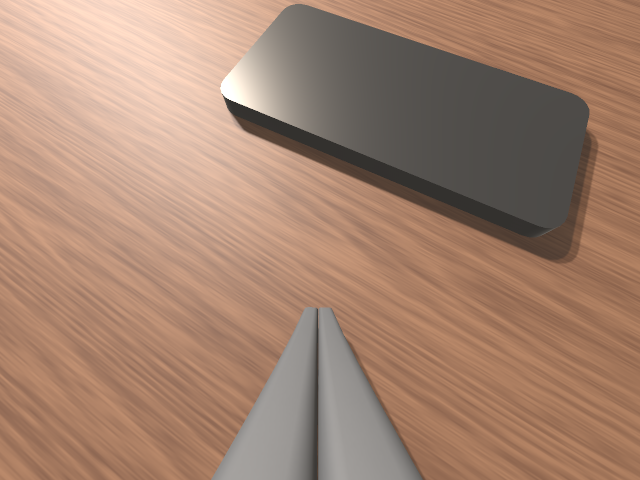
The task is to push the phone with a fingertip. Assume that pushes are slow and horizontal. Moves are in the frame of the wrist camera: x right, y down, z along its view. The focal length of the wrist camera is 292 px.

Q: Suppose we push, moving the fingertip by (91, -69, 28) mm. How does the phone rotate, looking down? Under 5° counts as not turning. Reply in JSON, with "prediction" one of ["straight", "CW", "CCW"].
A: {"prediction": "CCW"}

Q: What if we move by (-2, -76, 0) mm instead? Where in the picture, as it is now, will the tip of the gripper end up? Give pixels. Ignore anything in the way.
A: (313, 90)
